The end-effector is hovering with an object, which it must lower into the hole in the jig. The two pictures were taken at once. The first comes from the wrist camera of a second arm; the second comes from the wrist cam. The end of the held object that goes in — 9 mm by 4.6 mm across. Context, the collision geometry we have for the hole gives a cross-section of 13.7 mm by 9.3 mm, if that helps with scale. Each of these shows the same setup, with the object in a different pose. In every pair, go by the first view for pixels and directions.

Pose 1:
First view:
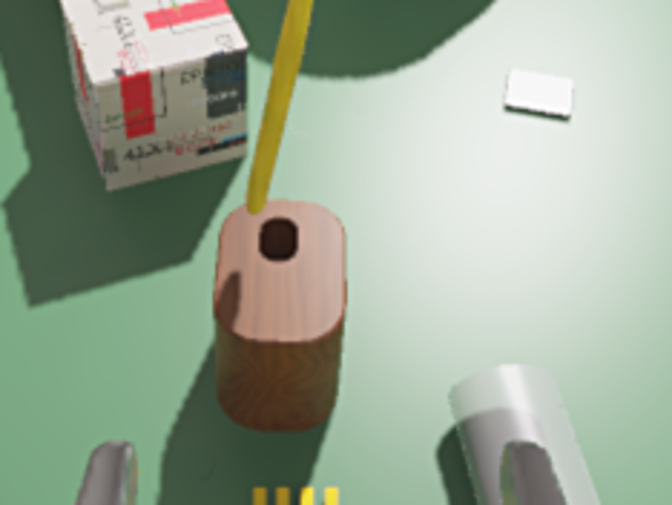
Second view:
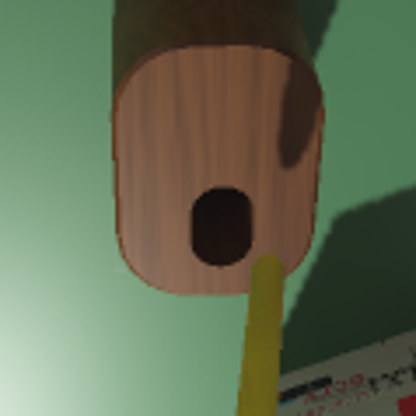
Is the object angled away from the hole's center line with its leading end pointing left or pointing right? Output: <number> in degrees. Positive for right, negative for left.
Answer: -8
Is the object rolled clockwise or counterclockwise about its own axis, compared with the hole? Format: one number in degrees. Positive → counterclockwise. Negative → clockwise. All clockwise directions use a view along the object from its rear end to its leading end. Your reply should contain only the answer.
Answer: 0
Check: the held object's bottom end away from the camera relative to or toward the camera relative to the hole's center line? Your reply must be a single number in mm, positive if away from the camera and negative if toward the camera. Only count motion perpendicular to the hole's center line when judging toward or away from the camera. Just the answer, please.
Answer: 0
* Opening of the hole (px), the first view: (278, 239)
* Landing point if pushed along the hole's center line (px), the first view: (253, 238)

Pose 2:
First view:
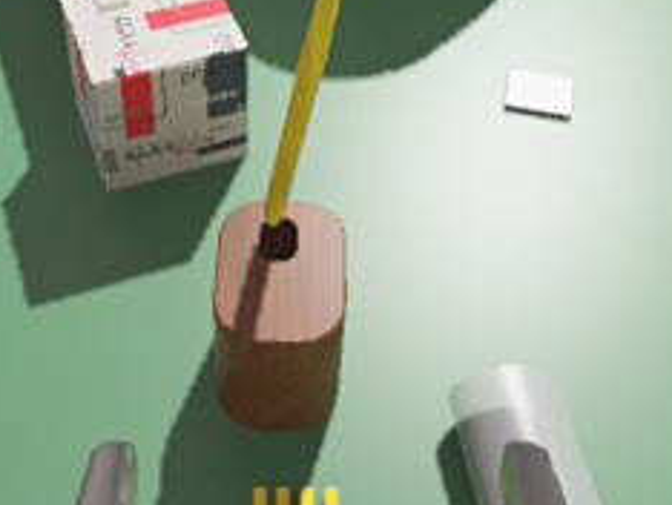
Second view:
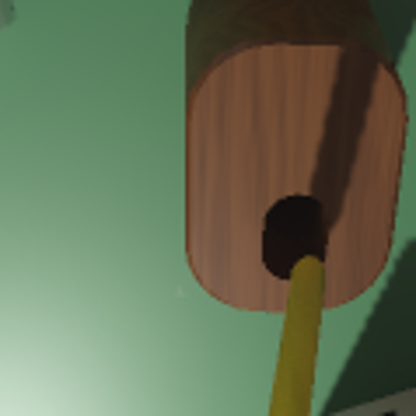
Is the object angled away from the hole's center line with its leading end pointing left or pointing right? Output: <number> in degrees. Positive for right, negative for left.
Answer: -9
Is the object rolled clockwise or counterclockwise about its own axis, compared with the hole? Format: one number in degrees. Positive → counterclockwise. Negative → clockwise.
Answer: 0
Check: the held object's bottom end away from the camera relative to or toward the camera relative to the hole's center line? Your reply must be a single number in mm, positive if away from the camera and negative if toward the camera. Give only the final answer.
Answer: 3
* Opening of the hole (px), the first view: (278, 239)
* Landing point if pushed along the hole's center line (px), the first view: (271, 229)

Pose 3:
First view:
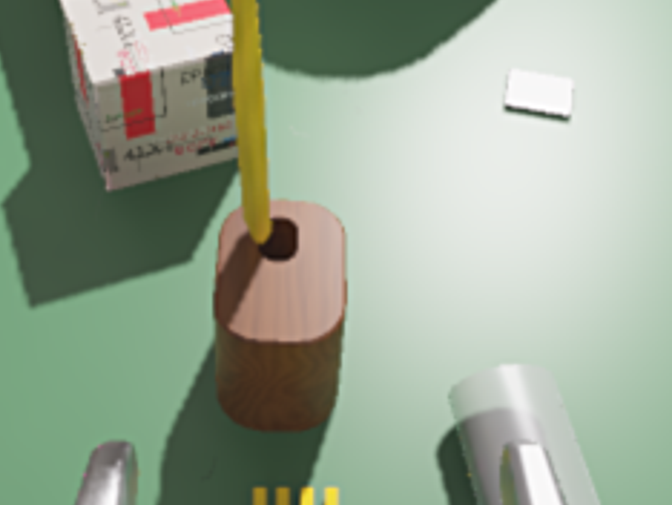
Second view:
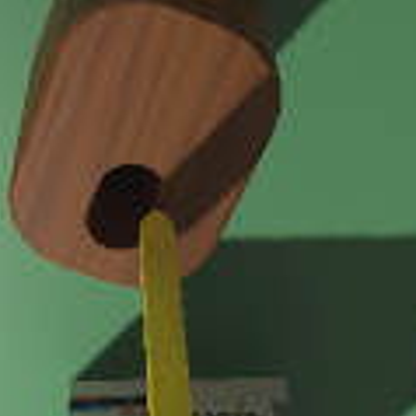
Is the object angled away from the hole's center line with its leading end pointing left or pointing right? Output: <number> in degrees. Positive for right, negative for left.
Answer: 2
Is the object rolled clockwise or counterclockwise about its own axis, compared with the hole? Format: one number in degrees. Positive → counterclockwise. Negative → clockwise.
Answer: 28
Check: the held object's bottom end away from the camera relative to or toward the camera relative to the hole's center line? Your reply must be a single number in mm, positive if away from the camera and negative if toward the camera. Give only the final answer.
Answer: 1
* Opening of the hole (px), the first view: (278, 239)
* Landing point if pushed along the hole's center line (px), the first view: (257, 234)

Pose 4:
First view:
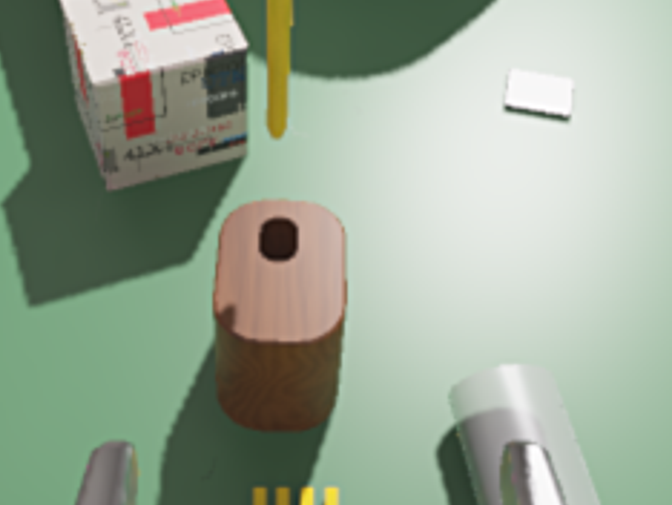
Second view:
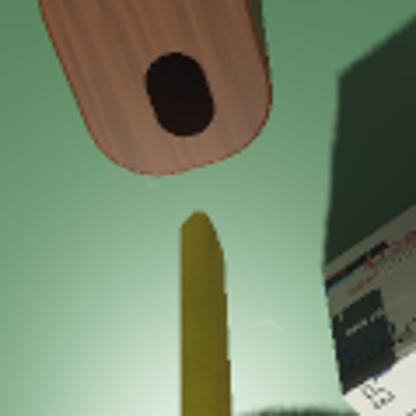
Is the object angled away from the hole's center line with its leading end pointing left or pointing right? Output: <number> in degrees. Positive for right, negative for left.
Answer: 0
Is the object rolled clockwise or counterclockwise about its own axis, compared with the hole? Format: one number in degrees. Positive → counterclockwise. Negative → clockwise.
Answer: 0
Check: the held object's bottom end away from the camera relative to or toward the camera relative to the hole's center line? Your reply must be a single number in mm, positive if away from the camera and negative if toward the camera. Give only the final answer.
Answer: 7
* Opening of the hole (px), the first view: (278, 239)
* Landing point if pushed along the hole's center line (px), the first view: (275, 215)

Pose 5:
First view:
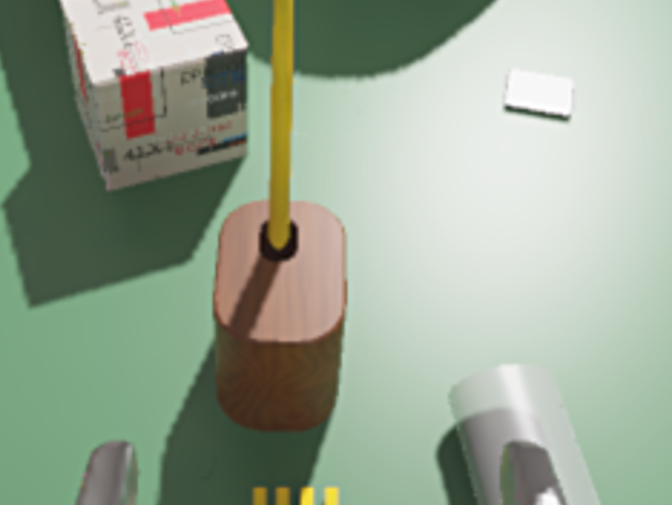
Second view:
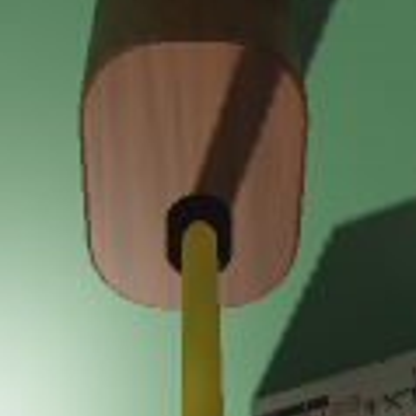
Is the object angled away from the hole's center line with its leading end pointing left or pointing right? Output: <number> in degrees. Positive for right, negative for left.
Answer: 0
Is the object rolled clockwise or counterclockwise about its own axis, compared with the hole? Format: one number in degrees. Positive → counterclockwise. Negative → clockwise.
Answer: 0
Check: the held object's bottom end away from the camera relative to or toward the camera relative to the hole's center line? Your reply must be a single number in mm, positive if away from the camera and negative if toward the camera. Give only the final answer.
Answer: 0
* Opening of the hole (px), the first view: (278, 239)
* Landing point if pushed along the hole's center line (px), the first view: (278, 239)

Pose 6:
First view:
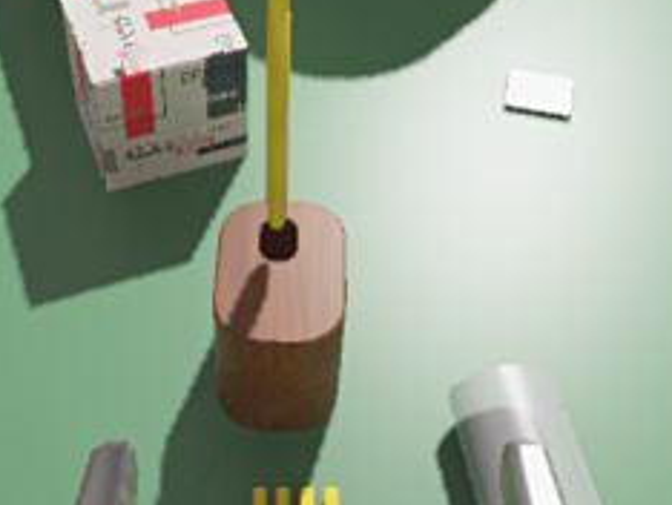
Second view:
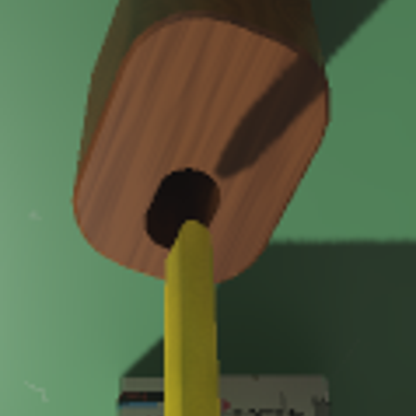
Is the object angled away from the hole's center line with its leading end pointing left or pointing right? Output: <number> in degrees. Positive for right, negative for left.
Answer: 0
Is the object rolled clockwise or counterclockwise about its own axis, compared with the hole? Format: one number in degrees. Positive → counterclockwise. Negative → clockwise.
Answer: 0
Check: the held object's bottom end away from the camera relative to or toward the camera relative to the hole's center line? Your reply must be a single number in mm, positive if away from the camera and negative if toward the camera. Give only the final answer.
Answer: -1
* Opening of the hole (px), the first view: (278, 239)
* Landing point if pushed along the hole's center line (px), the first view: (276, 242)
